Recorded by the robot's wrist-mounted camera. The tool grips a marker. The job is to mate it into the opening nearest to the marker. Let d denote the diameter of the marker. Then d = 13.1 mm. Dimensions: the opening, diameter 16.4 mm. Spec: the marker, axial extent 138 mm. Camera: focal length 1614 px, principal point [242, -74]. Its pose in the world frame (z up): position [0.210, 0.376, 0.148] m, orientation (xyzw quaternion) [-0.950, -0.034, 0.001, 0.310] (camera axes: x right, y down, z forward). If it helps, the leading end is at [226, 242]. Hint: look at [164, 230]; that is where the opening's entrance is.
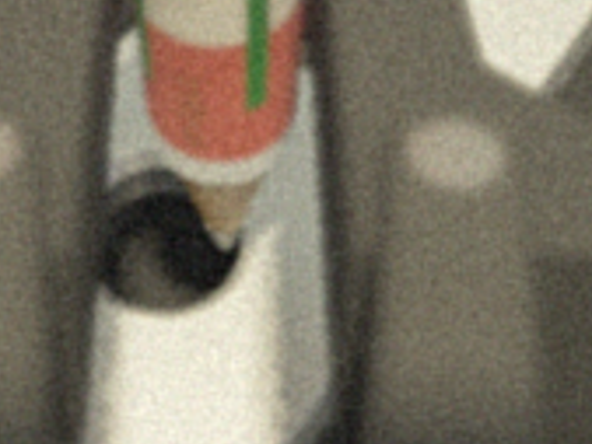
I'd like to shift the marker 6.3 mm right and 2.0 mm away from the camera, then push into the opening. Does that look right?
Not yet. That move goes the wrong way. Move the marker 6.3 mm left and 2.0 mm away from the camera. Then push it straight in.
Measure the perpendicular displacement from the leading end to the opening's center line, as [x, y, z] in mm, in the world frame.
[-6.4, 1.4, 0.0]
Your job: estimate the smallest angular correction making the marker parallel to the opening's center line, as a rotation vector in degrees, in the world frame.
[-2, 1, 0]
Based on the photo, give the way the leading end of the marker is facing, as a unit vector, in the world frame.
[0.02, 0.03, -1.00]
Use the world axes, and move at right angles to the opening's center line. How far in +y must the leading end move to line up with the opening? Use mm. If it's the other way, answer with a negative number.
1.4
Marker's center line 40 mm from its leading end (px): [220, 42]
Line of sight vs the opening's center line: 25.4°
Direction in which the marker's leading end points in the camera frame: [0.00, 0.57, 0.82]
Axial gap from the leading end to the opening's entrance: 1.1 mm
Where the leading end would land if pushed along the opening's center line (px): [225, 247]
